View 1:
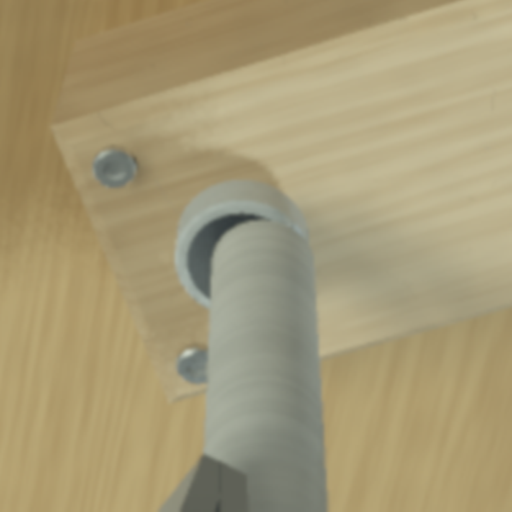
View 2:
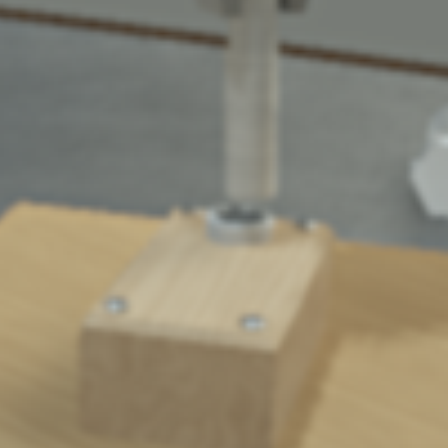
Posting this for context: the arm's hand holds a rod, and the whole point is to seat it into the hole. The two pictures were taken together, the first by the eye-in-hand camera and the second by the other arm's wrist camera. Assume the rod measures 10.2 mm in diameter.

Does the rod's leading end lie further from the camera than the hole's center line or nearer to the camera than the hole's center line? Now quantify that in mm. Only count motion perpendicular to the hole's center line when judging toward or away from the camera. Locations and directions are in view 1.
3.7 mm nearer
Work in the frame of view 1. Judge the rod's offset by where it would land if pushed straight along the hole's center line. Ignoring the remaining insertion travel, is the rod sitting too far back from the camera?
No.
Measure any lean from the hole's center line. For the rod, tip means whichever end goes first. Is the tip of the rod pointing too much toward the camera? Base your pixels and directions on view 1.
Yes
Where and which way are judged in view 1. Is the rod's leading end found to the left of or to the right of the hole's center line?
right
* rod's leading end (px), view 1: (263, 264)
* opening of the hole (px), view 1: (241, 261)
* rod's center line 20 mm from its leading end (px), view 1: (264, 395)
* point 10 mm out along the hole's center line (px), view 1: (239, 316)
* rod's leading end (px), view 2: (250, 193)
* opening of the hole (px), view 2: (239, 215)
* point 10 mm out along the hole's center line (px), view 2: (242, 170)
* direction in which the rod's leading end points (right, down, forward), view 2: [-0.03, 0.96, 0.29]
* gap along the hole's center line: 6.3 mm
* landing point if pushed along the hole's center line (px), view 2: (249, 221)
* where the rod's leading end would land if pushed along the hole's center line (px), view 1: (263, 230)
